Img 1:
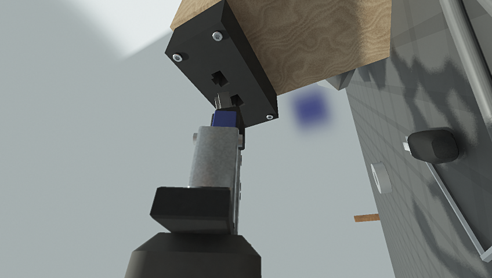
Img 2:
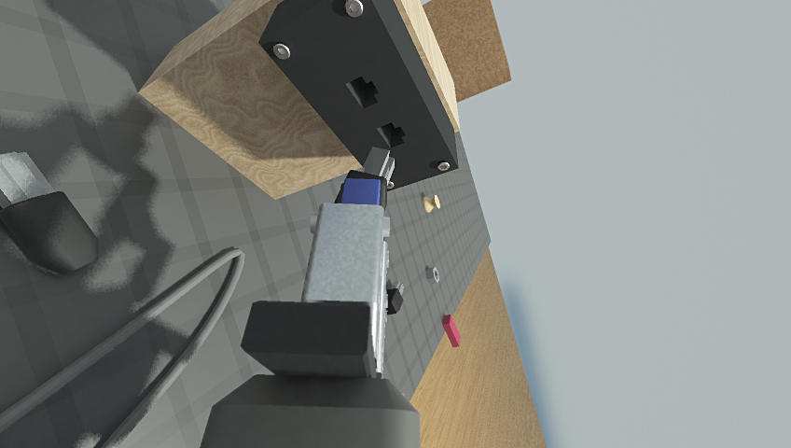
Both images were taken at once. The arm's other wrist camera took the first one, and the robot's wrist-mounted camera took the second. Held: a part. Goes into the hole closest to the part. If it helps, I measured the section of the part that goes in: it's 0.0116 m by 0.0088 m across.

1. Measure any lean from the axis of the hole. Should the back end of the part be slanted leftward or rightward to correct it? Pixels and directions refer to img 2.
It should be slanted rightward.
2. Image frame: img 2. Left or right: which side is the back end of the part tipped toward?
Left
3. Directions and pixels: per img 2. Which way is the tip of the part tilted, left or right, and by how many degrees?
Right, 14 degrees
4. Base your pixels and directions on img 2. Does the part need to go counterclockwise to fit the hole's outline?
Yes
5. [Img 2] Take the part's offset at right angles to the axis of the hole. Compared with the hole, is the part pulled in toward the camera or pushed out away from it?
Pulled in
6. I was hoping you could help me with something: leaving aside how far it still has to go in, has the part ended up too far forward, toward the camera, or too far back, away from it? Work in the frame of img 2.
forward
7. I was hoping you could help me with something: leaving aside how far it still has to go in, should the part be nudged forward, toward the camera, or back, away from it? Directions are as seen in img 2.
back
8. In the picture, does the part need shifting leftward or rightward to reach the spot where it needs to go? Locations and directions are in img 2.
It needs shifting rightward.
